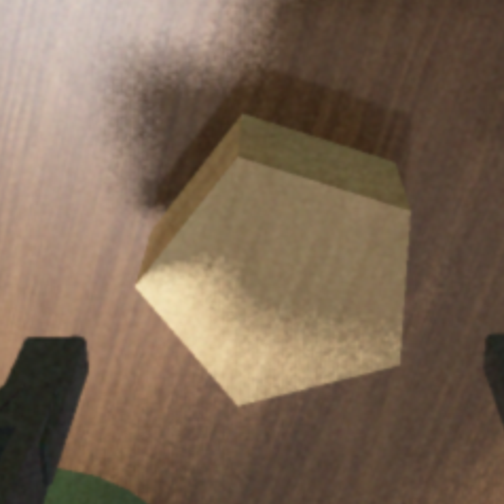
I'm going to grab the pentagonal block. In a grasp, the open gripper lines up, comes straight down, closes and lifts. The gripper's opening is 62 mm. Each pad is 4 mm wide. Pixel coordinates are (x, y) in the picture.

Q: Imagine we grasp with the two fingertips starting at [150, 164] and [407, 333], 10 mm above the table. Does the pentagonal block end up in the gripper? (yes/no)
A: yes
